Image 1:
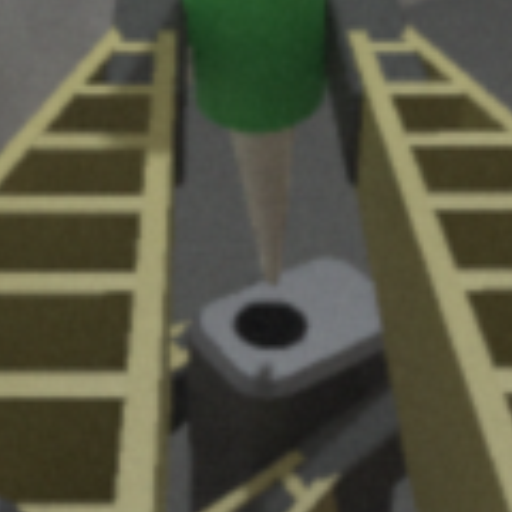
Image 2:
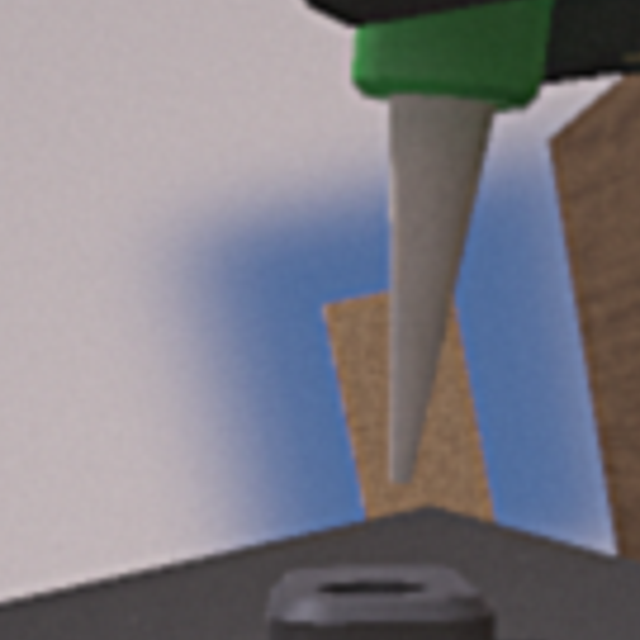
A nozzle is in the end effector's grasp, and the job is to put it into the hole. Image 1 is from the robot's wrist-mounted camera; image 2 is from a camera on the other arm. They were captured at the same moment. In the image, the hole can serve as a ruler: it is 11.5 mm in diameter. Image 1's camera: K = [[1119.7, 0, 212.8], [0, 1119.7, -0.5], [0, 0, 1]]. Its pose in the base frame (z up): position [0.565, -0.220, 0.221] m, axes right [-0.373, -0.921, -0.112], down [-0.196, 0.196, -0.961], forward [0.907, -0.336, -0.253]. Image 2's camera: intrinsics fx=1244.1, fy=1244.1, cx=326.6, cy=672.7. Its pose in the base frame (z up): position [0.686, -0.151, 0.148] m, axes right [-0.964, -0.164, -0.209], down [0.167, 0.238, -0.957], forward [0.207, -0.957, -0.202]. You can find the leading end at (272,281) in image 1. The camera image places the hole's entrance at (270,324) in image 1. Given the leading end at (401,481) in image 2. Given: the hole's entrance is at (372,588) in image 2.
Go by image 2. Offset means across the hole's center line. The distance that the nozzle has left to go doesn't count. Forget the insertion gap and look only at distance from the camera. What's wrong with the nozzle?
Too close to the camera.

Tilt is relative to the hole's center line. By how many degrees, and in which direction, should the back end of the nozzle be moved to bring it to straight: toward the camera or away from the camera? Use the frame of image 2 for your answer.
9°, away from the camera

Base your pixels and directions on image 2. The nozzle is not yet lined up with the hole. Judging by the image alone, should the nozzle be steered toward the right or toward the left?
Toward the left

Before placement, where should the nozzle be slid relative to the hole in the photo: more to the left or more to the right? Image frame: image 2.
It should be slid more to the left.

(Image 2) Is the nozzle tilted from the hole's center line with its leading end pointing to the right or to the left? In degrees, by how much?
left, 6°

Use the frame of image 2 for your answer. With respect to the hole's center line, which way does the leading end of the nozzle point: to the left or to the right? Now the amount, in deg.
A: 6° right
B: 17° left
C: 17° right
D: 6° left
D
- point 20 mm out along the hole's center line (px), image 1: (273,213)
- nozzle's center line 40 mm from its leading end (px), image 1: (257,59)
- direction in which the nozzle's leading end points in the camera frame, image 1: [0.08, 0.83, 0.55]
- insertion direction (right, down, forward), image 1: [0.00, 0.92, 0.40]
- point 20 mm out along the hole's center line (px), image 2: (370,386)
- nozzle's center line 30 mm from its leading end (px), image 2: (437,152)
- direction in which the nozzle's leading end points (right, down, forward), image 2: [-0.09, 0.93, 0.34]
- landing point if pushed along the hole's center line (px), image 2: (402,589)
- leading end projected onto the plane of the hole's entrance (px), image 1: (271,340)

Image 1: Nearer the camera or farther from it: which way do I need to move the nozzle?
Farther from it.

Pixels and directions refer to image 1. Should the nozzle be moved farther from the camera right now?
Yes

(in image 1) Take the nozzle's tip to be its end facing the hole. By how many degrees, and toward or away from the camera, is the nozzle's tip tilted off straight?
10 degrees, away from the camera.

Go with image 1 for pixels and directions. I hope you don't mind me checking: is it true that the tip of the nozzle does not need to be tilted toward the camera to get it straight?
No
